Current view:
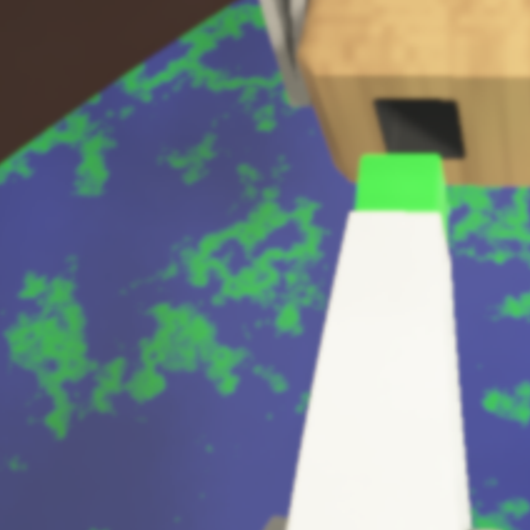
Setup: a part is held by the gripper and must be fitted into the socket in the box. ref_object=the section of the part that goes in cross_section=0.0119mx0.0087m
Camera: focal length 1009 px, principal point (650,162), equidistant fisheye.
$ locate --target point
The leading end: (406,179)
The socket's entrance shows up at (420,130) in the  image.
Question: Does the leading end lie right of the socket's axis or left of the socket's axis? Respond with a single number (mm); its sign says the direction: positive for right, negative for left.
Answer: -1.0
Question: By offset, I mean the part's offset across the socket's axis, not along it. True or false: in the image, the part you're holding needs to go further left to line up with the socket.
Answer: False
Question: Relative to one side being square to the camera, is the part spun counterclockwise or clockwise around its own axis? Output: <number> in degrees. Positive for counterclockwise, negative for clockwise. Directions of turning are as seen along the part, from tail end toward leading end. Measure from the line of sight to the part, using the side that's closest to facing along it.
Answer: 8.6
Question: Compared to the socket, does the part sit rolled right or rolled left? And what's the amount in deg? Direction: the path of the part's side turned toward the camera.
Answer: 1.6 degrees right
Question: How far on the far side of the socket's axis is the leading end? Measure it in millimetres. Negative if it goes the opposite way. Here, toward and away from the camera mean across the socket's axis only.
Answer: -5.1
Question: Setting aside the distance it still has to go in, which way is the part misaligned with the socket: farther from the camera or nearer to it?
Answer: Nearer
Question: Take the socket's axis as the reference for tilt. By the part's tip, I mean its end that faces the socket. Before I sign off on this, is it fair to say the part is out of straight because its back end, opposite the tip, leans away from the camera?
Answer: Yes
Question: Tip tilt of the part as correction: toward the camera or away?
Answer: As correction, the tip should be tilted 3.2° away from the camera.
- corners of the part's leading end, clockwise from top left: (362,154), (438,155), (447,202), (377,201)
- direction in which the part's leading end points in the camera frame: [-0.04, -0.88, 0.47]
